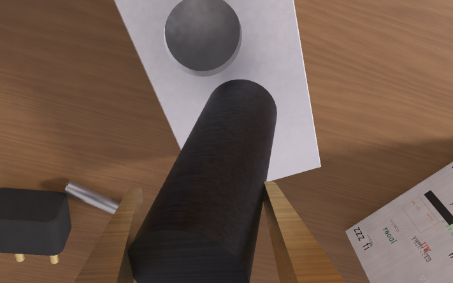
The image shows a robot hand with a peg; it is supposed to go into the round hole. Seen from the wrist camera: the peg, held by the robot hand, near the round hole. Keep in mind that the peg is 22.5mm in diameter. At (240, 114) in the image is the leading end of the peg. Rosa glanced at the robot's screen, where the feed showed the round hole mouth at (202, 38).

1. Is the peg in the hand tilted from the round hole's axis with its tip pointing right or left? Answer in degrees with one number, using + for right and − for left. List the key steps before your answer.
Tip at (240, 114)
50 mm back along its center line: (204, 221)
If it were straight, that would be at (268, 222)
The difference has a component of 62.4 px left
At about 4.85 px/mm, that's 62.4 / 4.85 = 12.9 mm
Its rear end leans asin(12.9 / 50) = 15° that way, so its tip points right
Answer: 15

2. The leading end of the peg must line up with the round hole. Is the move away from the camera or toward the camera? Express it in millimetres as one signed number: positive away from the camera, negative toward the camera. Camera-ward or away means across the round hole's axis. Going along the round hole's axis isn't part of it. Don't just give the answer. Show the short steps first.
Tip at (240, 114), round hole at (202, 38)
Gap along the axis ≈ 18.4 mm
Pushed straight in, it lands at (235, 91)
Its miss has a component of 58.5 px away from the camera
Scale that way ≈ 2.94 px/mm
Offset = 58.5 / 2.94 = 19.9 mm
Answer: -19.9
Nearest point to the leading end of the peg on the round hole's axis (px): (204, 56)
